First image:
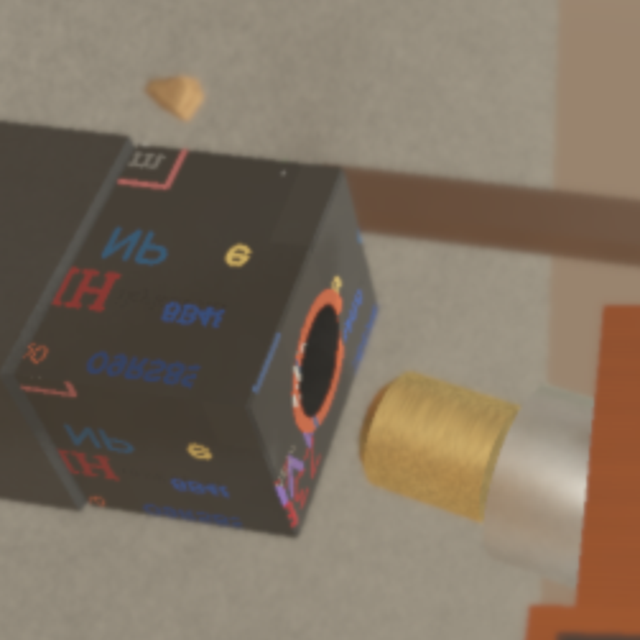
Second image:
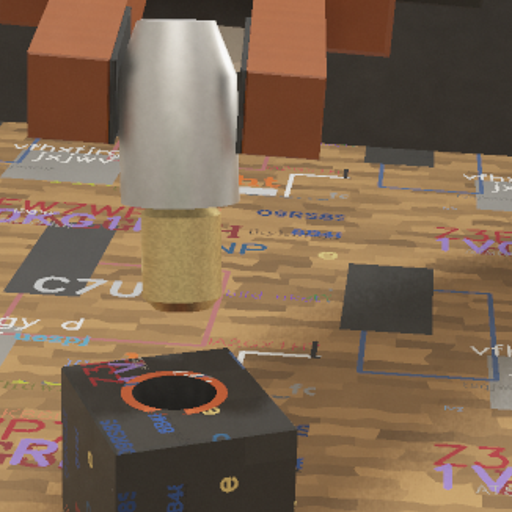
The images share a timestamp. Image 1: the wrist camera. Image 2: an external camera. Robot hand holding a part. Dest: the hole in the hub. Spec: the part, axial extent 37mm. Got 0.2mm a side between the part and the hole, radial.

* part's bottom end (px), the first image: [378, 422]
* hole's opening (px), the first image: [319, 360]
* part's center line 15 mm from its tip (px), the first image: [532, 474]
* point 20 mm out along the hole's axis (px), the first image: [524, 388]
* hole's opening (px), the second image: [174, 392]
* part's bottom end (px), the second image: [182, 307]
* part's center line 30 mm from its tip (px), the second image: [177, 77]
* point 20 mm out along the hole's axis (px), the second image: [176, 246]
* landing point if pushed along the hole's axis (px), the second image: [181, 367]
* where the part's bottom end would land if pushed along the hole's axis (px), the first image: [287, 409]

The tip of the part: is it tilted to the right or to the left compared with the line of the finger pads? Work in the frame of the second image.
right

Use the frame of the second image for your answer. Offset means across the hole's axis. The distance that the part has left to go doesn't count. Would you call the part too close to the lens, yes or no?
No

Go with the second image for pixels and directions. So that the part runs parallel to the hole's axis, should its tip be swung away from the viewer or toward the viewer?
away

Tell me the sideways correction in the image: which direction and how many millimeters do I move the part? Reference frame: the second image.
Left, 0.9 mm

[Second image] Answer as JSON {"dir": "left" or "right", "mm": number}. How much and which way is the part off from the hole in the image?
{"dir": "right", "mm": 0.9}

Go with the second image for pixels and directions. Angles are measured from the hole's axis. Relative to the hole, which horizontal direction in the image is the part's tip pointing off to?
Right

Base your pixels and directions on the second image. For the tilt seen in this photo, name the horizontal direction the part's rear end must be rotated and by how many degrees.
Right, 2°
